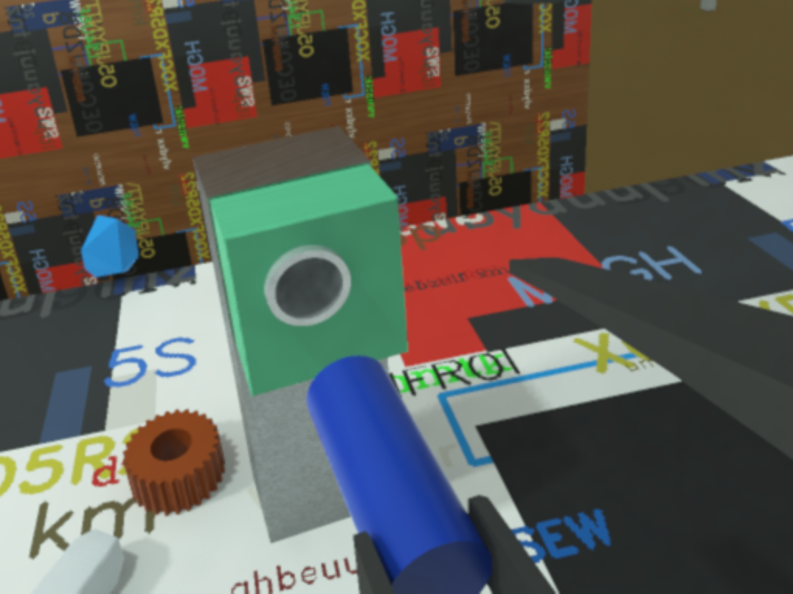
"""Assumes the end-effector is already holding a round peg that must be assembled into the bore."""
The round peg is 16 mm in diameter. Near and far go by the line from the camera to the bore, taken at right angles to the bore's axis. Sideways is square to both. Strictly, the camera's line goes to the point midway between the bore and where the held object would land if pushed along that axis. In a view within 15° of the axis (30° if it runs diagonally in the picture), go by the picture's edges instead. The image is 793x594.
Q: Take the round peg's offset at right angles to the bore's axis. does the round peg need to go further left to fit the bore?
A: no
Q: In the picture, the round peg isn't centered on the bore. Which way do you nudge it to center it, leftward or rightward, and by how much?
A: Rightward, 2.2 mm
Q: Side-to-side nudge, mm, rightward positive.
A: 2.2 mm
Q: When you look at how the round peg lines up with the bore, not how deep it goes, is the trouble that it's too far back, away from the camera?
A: No
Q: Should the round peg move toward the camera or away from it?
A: away
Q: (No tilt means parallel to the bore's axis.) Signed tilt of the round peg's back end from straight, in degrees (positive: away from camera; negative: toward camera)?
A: +2.4°
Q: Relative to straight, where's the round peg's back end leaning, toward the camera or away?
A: It's leaning away from the camera.
